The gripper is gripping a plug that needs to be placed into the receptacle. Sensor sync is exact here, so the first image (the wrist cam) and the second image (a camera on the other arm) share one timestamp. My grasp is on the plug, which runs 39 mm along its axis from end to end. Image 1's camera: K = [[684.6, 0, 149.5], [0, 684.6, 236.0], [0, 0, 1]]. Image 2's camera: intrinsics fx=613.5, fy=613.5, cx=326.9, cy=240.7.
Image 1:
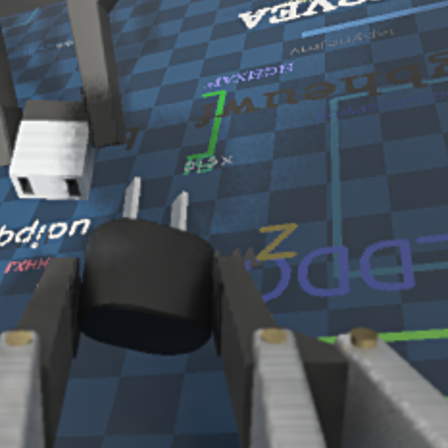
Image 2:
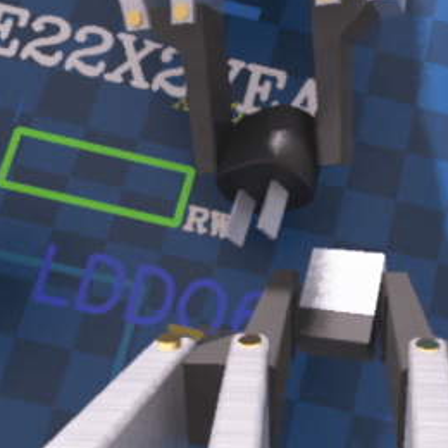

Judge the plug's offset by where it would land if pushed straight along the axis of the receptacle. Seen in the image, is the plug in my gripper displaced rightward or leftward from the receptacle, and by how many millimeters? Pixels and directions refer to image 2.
Leftward, 28.6 mm
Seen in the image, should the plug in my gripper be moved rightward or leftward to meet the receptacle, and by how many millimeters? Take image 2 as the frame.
Rightward, 28.6 mm
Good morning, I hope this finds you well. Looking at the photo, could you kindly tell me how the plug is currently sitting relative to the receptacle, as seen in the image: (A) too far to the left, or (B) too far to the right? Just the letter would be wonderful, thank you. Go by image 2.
A
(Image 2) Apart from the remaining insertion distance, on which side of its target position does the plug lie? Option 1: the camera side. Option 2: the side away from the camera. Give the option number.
2
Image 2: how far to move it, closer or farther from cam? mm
closer, 5.5 mm
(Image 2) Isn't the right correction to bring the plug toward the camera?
Yes
